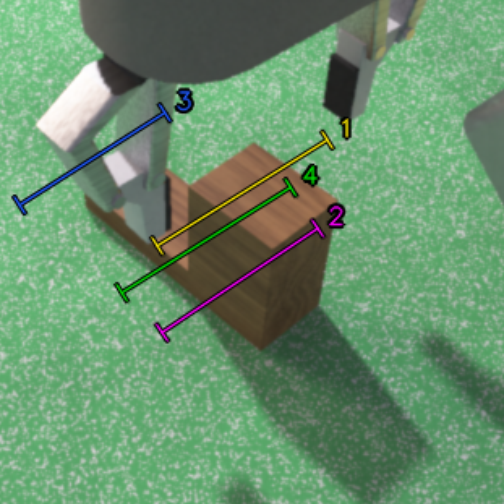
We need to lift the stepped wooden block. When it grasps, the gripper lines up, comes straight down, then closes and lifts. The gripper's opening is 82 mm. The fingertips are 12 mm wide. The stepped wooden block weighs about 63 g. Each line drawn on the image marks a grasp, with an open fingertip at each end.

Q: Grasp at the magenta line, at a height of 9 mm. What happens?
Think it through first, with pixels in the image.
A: Open fingertips: [161, 332] and [317, 228]
Way in: clear.
The fingers overlap it by 50 mm from their tips.
Width at the pads: 32 mm
Once gripped, the pads press on it head-on.
Weight: about 63 g
Center of mass: [231, 240], 8 mm horizontally from the middle of where it's gripped
The pads can hold that.
Answer: It's held firmly, and lifts cleanly.
